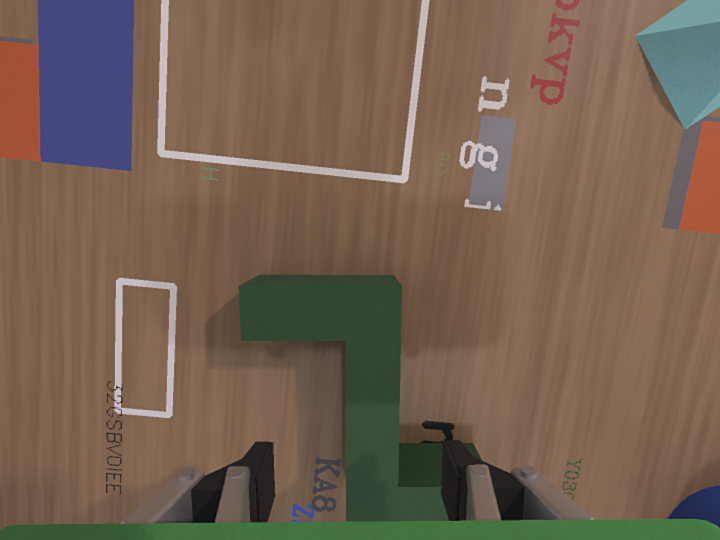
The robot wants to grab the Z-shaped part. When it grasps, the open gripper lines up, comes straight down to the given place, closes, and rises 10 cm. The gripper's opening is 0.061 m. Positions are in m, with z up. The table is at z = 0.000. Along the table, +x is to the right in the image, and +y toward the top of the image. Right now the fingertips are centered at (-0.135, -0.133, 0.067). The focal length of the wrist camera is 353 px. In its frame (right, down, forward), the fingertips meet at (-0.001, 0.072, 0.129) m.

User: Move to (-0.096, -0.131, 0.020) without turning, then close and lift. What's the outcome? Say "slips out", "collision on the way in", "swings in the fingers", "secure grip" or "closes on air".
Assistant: collision on the way in
